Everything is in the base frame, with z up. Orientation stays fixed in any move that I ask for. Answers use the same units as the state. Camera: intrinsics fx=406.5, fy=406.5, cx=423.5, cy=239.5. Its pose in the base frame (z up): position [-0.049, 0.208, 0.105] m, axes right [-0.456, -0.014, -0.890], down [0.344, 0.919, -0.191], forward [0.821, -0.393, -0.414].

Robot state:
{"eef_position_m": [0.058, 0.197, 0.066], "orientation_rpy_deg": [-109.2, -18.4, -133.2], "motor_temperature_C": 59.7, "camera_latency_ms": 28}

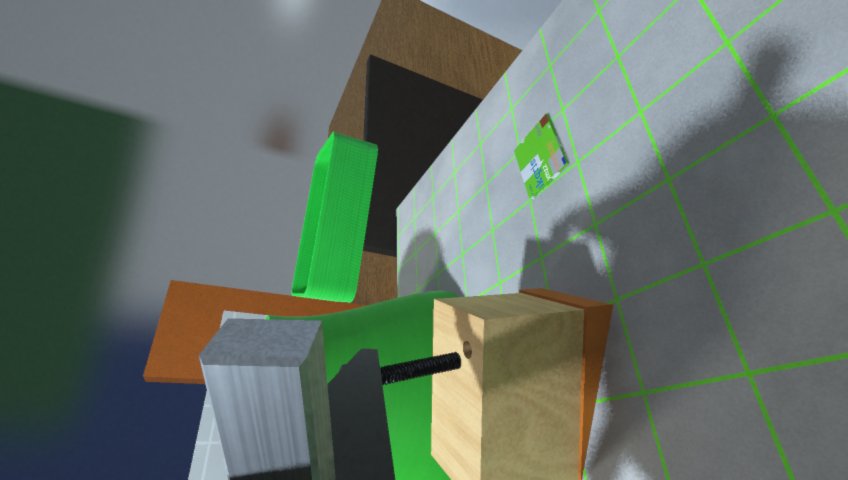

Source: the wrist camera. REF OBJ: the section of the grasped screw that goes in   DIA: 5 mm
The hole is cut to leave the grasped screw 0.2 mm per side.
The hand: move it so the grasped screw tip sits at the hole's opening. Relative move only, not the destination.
[0.004, -0.004, -0.006]

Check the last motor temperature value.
59.7 C
